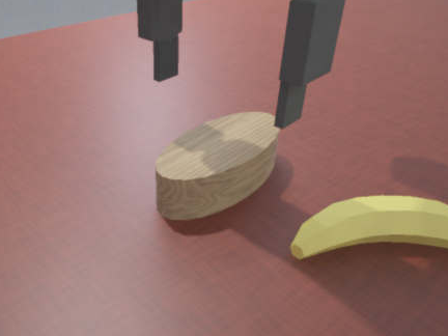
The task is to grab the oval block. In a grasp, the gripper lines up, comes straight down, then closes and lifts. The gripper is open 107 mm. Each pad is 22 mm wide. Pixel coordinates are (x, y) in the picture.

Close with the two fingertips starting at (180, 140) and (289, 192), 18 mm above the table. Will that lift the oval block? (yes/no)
yes
